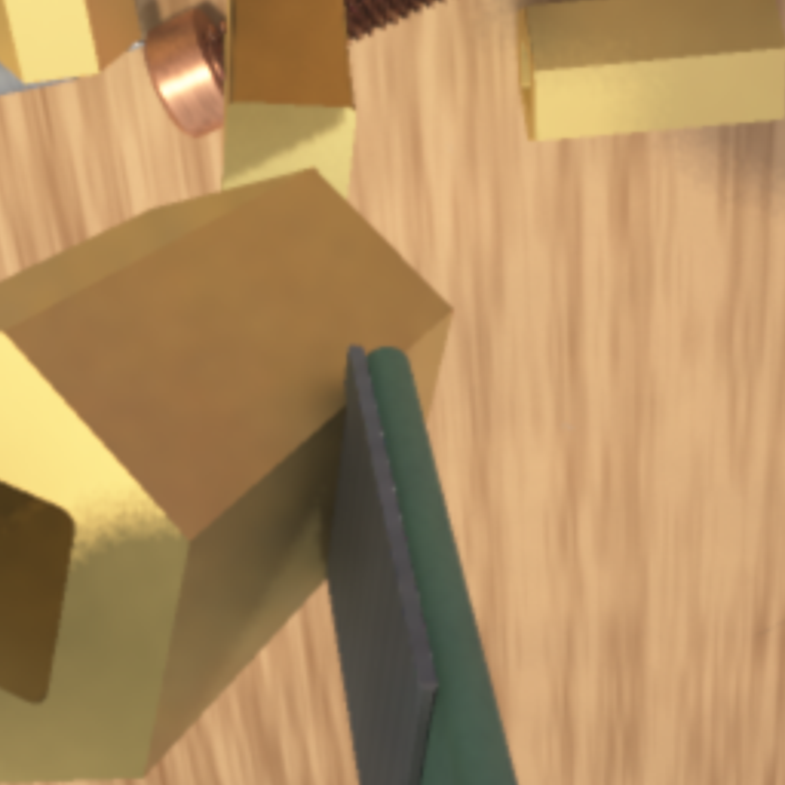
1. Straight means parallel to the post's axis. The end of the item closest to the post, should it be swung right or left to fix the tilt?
It should be swung left.
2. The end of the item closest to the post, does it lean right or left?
It leans right.
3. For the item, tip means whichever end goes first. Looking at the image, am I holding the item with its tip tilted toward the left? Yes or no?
No
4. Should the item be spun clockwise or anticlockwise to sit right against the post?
anticlockwise
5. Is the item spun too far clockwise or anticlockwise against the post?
clockwise
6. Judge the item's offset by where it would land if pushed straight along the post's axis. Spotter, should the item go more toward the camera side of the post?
No
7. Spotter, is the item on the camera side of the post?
Yes
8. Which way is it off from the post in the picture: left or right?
Left
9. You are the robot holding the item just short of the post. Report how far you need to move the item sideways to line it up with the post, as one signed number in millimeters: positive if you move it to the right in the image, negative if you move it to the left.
+1.1 mm
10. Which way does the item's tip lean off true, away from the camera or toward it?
Away
